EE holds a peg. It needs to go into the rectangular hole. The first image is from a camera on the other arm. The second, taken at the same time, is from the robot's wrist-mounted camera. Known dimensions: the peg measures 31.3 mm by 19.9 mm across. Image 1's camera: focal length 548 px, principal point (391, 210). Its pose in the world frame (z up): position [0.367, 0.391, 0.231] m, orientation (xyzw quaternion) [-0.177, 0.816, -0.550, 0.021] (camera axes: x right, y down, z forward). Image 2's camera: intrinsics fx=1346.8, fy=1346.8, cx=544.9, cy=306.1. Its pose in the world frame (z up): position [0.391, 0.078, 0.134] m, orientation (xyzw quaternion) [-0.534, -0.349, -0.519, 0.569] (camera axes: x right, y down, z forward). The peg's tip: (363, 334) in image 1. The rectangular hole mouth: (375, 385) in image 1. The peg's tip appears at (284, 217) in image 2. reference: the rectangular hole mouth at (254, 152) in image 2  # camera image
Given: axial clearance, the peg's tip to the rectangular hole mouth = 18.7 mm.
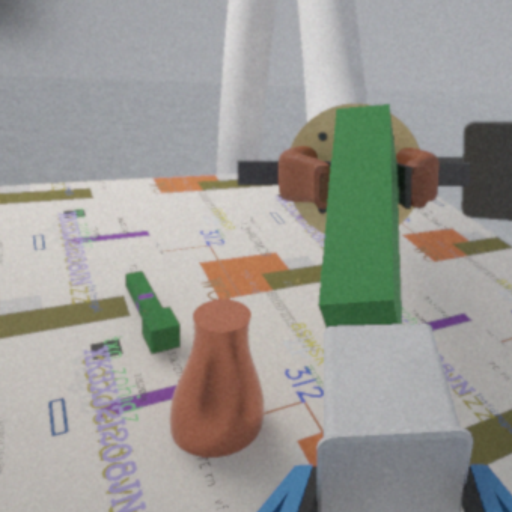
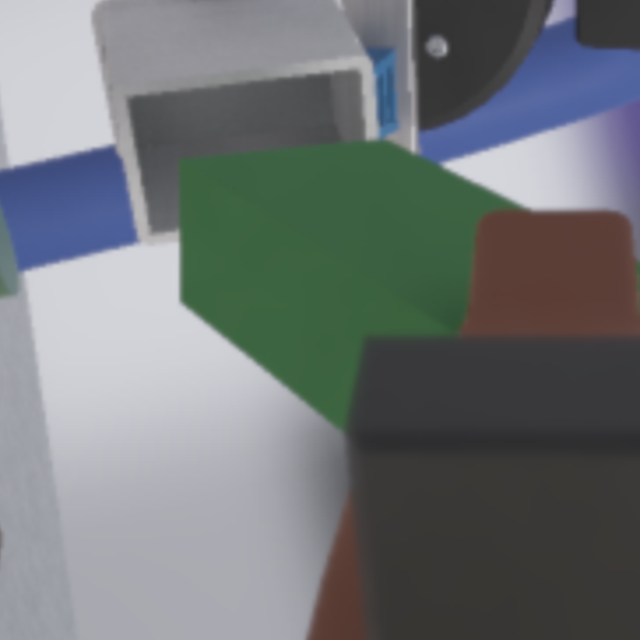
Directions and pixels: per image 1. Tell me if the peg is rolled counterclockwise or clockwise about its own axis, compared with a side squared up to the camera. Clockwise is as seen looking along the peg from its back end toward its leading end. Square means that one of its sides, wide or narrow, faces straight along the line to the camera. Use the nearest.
Clockwise
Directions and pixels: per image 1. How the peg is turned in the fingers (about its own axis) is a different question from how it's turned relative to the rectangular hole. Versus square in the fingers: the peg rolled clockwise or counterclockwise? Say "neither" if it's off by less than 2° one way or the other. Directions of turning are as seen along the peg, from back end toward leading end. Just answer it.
Clockwise
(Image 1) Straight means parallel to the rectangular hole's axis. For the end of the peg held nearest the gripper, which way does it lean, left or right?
right
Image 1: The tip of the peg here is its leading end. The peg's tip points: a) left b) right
a
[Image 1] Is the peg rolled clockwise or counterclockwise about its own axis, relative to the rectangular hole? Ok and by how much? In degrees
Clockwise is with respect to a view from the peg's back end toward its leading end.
10.2° clockwise
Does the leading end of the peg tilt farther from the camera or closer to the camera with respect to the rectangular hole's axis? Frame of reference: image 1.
Farther
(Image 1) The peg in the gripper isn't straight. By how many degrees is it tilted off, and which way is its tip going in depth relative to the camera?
20.0°, tip away from the camera
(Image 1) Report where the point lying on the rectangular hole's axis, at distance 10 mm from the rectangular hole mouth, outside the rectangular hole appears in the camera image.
(372, 358)
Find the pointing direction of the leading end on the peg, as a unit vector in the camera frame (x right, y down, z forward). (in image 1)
[0.01, 0.72, -0.69]
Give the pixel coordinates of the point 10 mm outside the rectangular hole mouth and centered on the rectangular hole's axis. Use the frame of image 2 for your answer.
(264, 181)
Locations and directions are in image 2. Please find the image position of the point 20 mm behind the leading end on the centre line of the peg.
(361, 264)
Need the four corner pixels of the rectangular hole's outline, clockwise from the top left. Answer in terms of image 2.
(125, 96), (360, 67), (371, 201), (150, 235)
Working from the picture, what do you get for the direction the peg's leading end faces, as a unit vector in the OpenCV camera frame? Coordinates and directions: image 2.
[-0.62, -0.35, 0.70]
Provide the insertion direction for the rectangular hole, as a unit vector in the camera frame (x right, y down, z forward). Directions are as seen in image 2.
[-0.31, -0.51, 0.80]
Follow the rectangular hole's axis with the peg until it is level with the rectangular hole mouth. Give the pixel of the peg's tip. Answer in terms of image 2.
(265, 161)
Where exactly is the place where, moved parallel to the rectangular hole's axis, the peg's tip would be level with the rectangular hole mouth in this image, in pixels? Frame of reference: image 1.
(369, 381)
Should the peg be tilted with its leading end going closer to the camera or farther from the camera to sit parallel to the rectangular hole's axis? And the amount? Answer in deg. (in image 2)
0.7° closer
